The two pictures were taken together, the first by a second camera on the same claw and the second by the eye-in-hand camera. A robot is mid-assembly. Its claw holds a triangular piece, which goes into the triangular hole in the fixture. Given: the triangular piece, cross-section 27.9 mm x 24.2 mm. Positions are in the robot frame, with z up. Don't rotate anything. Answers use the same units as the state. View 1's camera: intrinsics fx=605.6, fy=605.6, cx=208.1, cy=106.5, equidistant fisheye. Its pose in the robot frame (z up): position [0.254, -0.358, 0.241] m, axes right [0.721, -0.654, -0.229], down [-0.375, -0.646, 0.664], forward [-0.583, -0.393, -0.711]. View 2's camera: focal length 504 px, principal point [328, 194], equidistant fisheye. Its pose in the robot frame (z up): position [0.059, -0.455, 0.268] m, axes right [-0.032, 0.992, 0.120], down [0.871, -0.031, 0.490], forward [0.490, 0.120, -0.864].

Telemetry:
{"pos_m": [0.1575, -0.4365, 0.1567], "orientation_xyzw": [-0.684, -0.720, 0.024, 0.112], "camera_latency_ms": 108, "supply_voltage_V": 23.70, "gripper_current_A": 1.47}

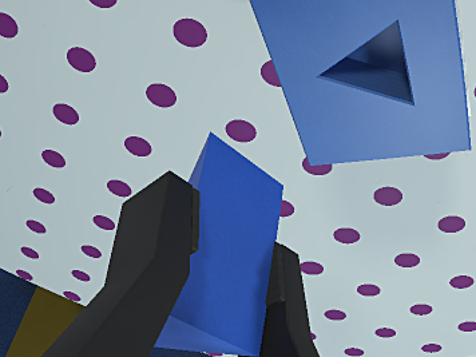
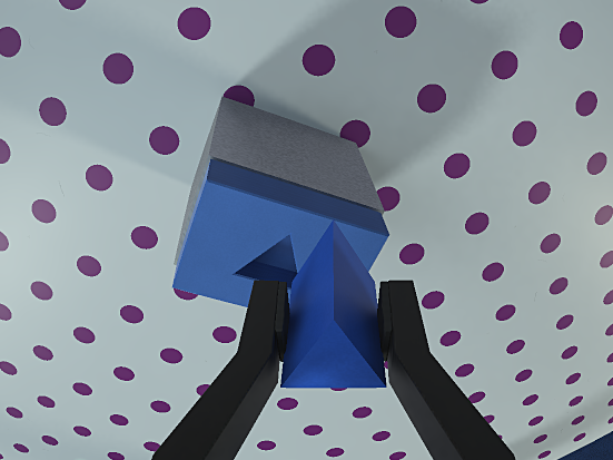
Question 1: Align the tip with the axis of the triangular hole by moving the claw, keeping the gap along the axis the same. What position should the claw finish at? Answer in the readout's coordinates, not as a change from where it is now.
[0.1905, -0.4551, 0.1567]

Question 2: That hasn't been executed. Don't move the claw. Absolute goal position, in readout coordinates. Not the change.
[0.1575, -0.4365, 0.1567]
